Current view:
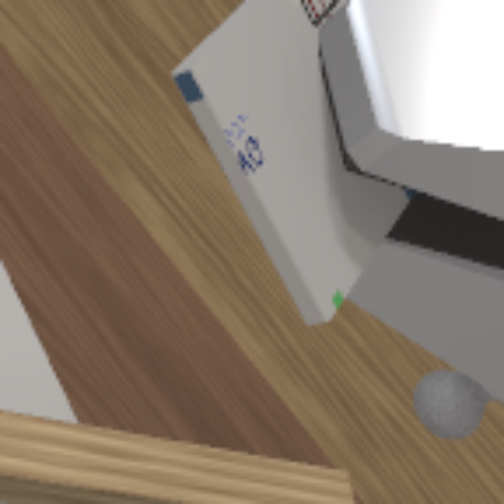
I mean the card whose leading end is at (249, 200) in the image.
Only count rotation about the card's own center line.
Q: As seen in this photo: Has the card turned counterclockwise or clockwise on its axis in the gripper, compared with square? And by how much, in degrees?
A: Clockwise, 18.5°
